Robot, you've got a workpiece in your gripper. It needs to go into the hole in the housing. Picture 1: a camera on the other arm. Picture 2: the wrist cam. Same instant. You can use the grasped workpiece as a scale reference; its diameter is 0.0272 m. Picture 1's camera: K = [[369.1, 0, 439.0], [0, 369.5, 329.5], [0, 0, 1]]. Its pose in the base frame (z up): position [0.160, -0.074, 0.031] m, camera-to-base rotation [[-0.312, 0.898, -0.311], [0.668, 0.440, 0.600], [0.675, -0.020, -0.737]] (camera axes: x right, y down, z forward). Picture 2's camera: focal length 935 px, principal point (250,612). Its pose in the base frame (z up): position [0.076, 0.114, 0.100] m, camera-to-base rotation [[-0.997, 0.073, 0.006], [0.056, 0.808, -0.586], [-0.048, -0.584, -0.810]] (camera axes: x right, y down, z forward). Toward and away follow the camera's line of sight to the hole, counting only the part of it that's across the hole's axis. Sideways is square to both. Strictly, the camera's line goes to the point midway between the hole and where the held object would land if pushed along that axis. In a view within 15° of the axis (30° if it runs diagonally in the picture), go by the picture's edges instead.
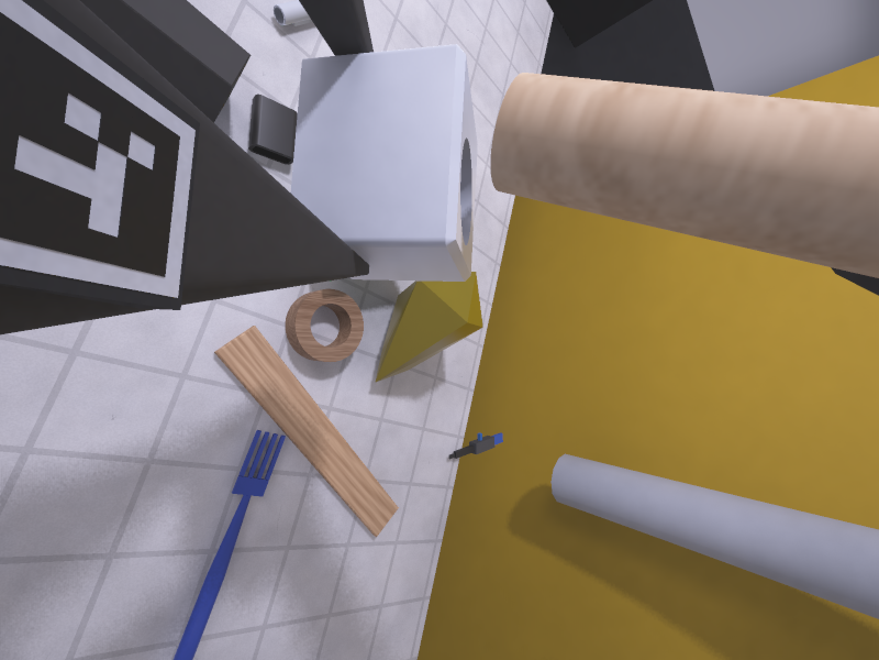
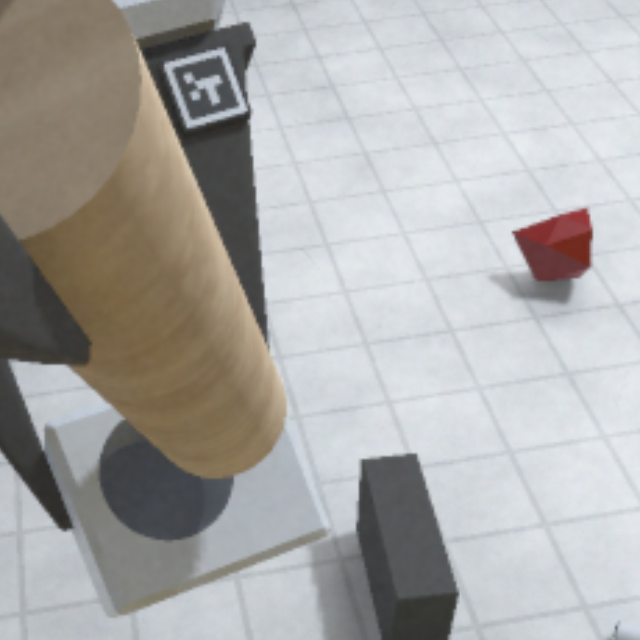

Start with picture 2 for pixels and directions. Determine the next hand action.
Swing the workpiece's back end 21 deg to the right and 3 deg toward the bottom of the picture, pivoting on its tip. Shift the workpiece 9 mm to the left and 11 mm toward the bottom of the picture. Then guide it straight in.
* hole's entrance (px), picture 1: (467,194)
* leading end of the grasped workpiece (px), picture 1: (512,136)
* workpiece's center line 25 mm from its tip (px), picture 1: (613,153)
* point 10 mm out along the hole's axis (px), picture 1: (503,193)
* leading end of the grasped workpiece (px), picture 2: (218,409)
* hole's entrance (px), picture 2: (167,473)
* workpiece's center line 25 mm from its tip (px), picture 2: (188,368)
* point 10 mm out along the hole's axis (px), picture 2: (173,464)
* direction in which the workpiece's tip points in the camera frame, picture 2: [0.17, 0.07, 0.98]
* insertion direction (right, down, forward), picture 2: [-0.21, 0.02, 0.98]
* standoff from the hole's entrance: 12 mm
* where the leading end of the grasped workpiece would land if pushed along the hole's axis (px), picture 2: (208,423)
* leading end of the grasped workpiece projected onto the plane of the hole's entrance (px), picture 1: (466,138)
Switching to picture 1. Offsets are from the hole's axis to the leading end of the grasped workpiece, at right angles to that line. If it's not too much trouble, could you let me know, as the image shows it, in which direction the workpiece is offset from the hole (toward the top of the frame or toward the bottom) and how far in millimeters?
Toward the top of the frame, 14 mm
